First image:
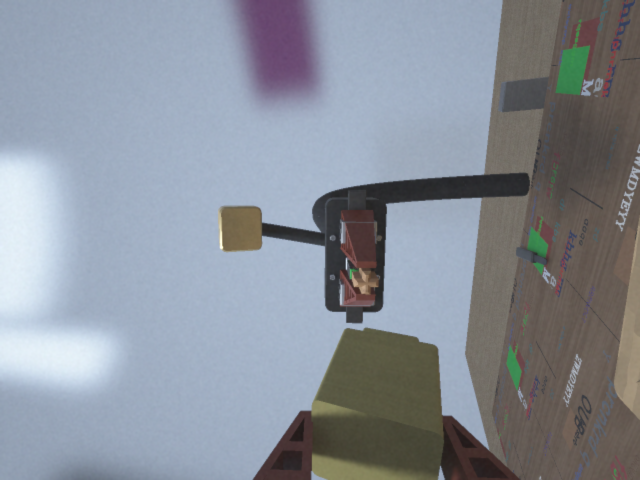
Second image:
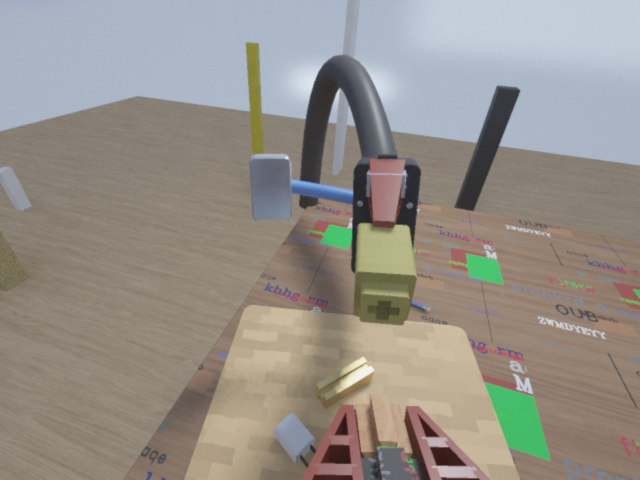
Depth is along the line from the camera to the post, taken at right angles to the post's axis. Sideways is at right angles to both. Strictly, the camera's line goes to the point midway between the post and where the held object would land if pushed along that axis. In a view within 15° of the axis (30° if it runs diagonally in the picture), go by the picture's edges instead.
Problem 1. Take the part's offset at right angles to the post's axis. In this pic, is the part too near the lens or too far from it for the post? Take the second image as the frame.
Too far

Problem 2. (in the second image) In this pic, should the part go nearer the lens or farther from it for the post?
Nearer

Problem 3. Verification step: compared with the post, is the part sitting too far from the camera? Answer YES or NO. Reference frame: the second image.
YES

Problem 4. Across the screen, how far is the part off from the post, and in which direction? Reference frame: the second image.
12.8 mm to the right

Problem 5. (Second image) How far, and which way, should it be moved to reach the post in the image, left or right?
12.8 mm left

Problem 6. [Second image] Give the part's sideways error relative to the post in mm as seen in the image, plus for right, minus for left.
+12.8 mm

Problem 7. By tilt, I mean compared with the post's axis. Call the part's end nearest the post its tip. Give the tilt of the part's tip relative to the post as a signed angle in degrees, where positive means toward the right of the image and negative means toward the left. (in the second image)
-11°

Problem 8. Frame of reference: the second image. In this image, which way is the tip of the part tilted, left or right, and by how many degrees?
Left, 11 degrees

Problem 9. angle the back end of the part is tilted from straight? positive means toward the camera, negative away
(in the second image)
+15°
